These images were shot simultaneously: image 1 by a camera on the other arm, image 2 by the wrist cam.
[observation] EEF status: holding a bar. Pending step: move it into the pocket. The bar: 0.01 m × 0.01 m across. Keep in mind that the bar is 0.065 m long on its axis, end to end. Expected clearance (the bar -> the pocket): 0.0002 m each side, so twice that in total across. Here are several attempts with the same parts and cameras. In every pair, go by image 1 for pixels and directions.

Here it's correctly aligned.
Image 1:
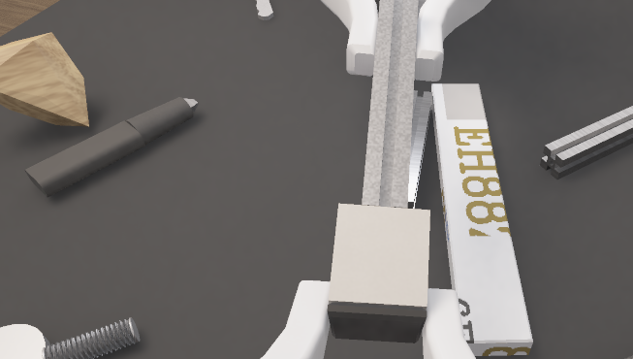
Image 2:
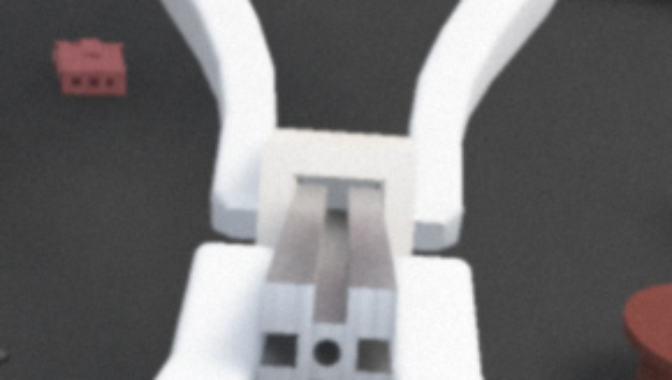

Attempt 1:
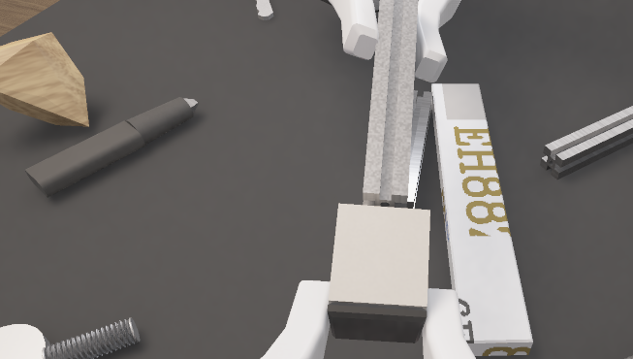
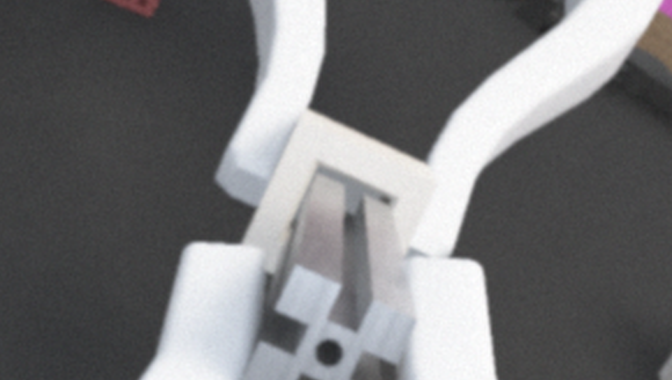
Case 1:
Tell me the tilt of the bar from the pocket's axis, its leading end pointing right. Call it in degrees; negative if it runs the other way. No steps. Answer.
0

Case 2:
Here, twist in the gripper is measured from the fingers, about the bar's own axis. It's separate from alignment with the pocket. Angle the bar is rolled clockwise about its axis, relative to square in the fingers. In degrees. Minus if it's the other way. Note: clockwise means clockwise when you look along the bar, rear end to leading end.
21

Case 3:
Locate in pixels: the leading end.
[384, 204]

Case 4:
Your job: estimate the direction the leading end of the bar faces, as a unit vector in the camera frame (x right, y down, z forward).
[-0.04, 0.91, -0.41]

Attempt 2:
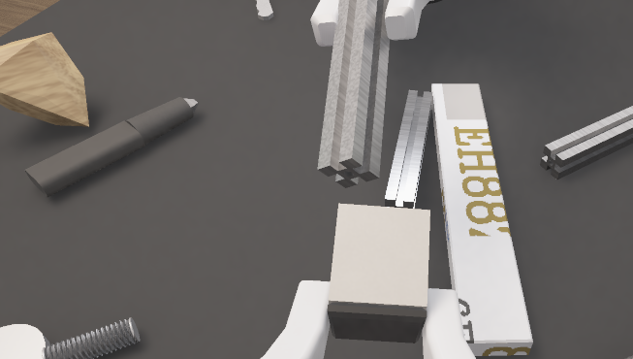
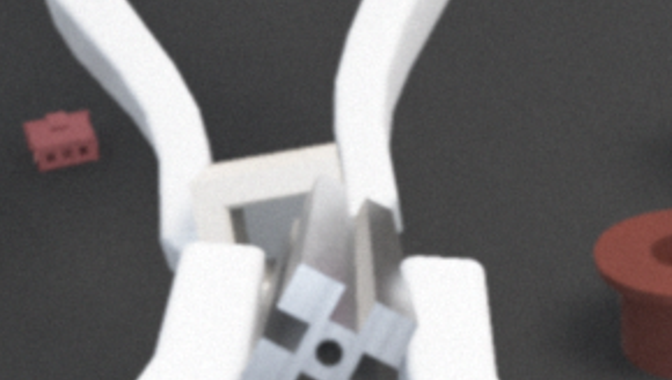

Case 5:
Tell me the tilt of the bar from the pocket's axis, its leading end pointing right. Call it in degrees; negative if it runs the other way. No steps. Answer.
0

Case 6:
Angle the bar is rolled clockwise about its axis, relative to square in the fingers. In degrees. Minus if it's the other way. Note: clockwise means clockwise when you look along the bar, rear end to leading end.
24

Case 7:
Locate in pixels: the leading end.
[348, 173]

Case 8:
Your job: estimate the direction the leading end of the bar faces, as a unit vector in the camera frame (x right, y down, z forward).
[-0.04, 0.91, -0.41]

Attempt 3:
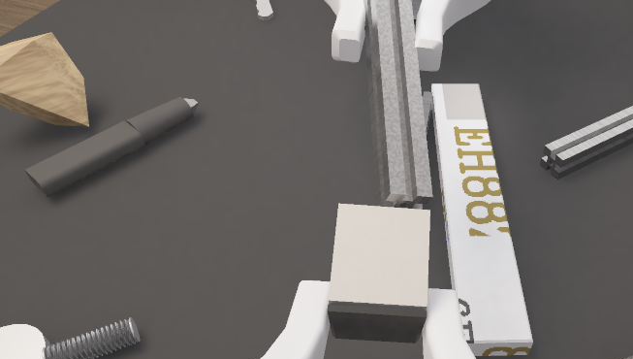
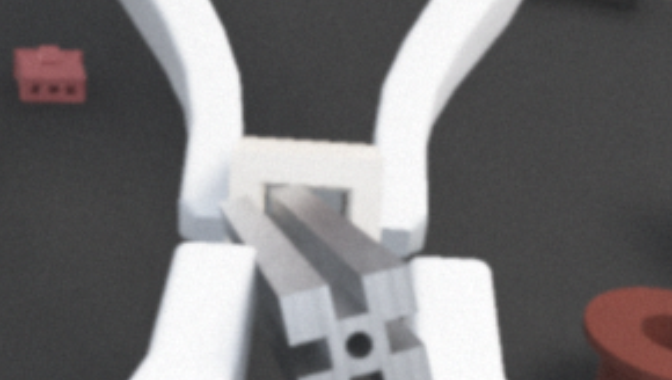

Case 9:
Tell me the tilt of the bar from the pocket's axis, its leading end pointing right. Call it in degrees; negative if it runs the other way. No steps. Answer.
7

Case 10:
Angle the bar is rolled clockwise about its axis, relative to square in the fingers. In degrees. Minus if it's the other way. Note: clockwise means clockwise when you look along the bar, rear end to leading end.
-16

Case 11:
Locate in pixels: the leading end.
[404, 205]

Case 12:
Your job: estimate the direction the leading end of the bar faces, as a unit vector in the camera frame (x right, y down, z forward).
[0.08, 0.92, -0.38]

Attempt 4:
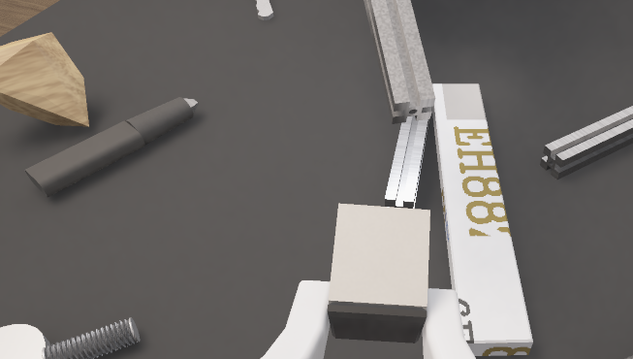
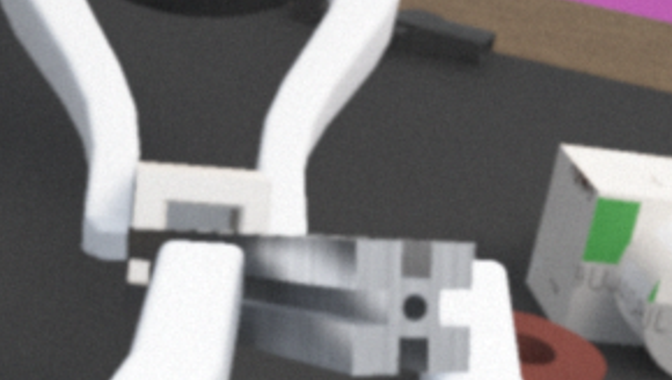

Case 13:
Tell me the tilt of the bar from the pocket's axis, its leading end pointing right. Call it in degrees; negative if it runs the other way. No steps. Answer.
15

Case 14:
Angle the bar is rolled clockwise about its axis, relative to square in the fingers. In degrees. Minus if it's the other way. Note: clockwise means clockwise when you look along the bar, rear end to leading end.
-2

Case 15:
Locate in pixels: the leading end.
[413, 111]

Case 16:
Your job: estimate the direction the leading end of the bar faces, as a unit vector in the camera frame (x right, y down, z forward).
[0.21, 0.93, -0.29]
